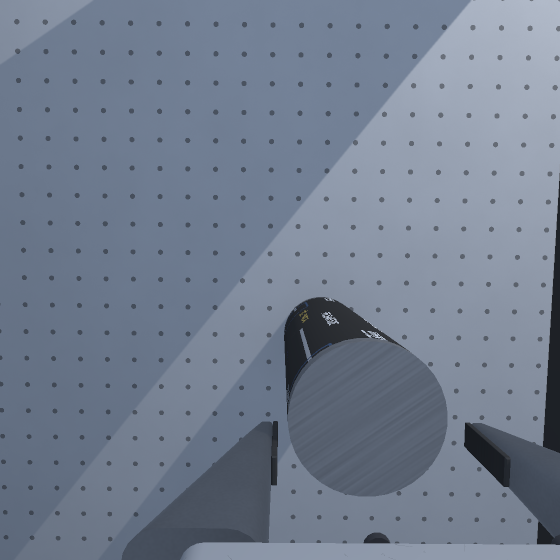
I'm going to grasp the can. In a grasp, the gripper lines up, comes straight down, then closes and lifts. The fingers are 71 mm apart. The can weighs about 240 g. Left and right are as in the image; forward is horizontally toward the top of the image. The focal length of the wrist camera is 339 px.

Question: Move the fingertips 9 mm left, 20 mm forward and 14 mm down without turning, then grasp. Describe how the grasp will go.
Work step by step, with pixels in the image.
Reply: Open fingertips: (257, 369) and (426, 370)
Their height above the table: 104 mm
Way in: clear.
The fingers overlap it by 30 mm from their tips.
Width at the pads: 52 mm
Once gripped, the pads press on it about 10° from head-on.
Weight: about 240 g
Center of mass: (335, 360), 7 mm horizontally from the middle of where it's gripped
The pads can hold that.
Answer: It's held firmly, and lifts cleanly.
